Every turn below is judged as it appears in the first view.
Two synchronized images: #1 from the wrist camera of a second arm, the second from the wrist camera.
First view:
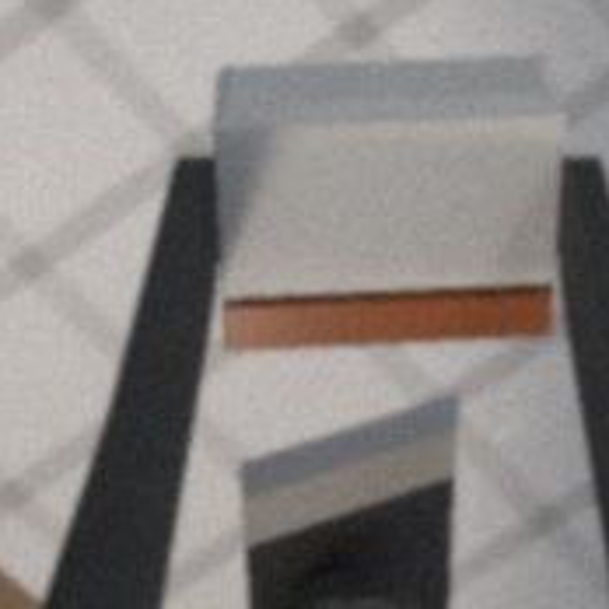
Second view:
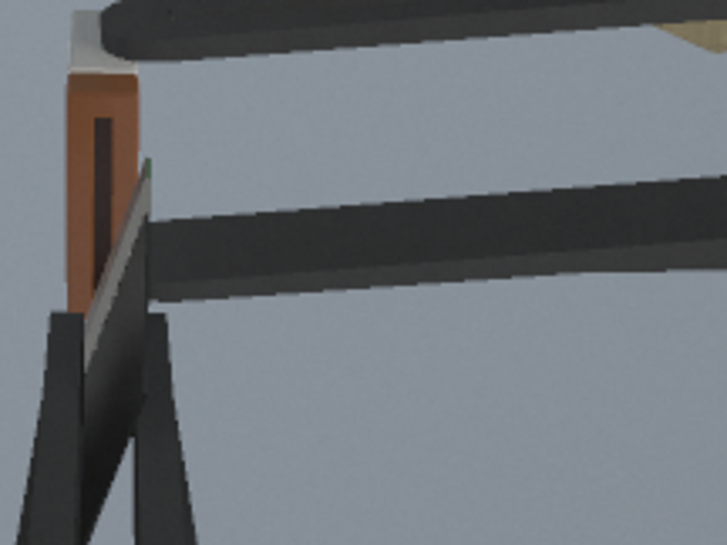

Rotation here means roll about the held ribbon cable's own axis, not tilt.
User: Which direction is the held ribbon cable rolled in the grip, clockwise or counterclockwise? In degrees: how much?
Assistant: counterclockwise, 17 degrees
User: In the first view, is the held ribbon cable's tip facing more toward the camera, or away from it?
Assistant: toward
